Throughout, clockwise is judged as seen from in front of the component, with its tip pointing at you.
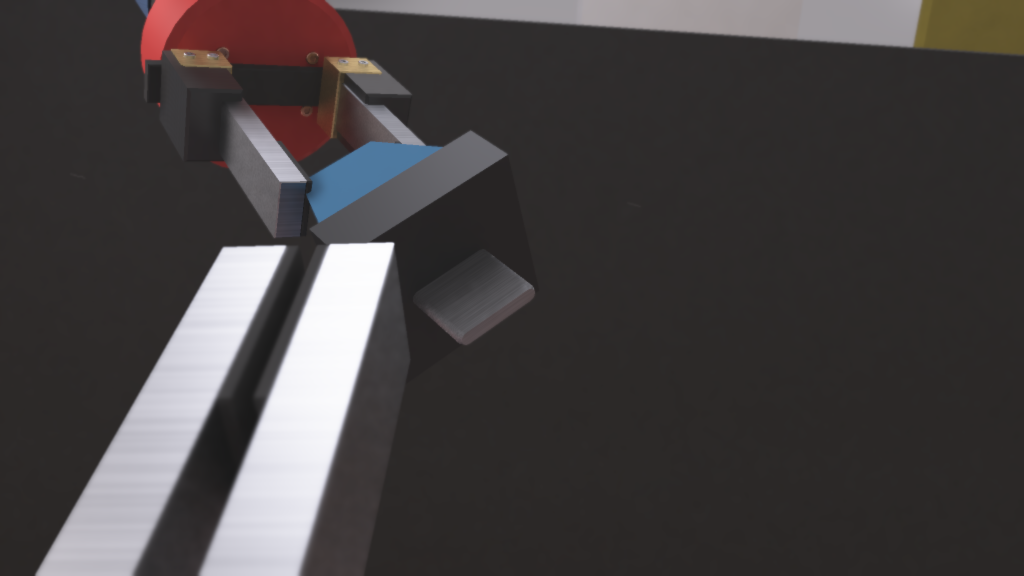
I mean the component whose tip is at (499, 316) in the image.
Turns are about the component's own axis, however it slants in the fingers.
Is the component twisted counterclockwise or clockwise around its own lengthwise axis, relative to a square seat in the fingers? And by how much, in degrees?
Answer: Counterclockwise, 28°
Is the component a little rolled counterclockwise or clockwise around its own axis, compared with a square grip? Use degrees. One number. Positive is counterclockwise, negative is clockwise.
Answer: 28
